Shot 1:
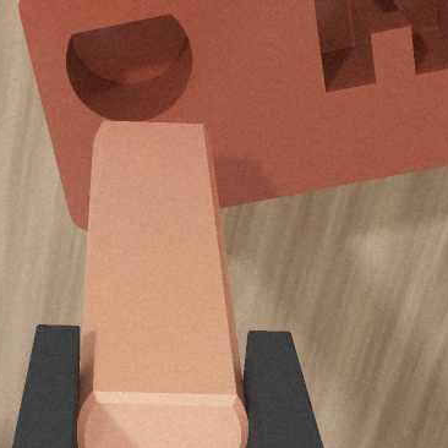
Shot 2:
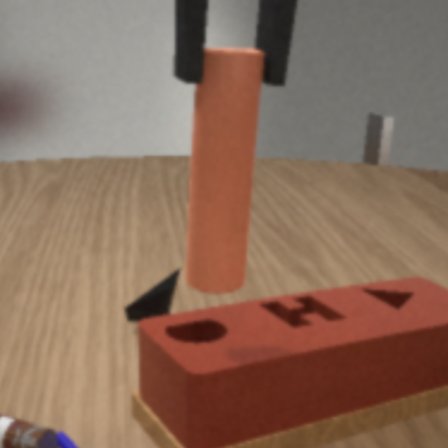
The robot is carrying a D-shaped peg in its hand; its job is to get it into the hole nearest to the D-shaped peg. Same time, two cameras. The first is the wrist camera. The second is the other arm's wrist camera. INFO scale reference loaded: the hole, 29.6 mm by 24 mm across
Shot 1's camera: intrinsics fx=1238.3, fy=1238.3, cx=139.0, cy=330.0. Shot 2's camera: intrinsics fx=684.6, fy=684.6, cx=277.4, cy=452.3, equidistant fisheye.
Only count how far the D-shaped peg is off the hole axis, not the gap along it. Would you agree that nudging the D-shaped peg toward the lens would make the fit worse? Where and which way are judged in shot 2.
Yes

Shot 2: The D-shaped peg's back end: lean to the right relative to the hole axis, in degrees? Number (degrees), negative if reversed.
1

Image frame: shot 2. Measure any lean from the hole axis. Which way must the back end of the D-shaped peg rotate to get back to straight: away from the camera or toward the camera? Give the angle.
Away from the camera, 3°

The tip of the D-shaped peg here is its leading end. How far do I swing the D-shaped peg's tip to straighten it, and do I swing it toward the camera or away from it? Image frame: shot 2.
3°, toward the camera

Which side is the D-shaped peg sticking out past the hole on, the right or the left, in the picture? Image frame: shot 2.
right

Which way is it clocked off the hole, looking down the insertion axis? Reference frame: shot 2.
Clockwise

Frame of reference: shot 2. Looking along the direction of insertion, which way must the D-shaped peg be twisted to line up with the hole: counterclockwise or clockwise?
counterclockwise
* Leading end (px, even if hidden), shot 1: x=151, y=151
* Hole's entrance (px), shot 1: x=129, y=62
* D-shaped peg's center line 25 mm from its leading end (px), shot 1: x=153, y=203
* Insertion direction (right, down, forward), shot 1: [-0.01, -0.49, 0.87]
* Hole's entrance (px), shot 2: x=196, y=329
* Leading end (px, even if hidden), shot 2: x=215, y=282
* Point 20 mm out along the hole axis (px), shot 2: x=197, y=290
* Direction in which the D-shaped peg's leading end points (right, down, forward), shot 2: [-0.09, 0.79, 0.60]
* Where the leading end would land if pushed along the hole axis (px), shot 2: x=212, y=338
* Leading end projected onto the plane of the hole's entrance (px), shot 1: x=149, y=109
